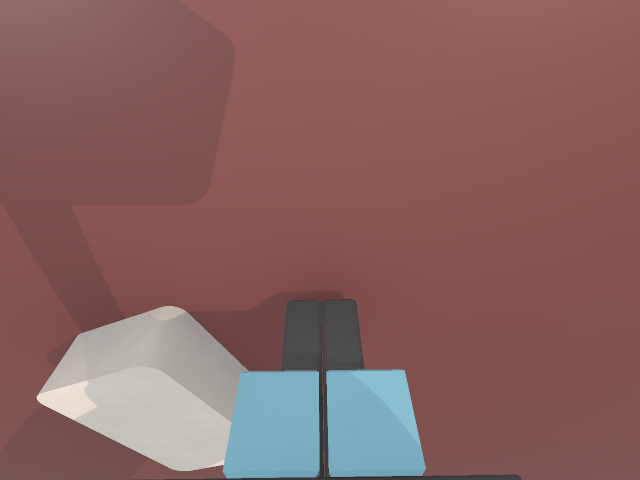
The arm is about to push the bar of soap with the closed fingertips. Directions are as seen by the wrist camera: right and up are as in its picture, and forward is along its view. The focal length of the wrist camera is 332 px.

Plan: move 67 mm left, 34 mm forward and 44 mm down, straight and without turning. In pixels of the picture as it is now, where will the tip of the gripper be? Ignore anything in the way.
(180, 387)

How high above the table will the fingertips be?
6 mm

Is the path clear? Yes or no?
No
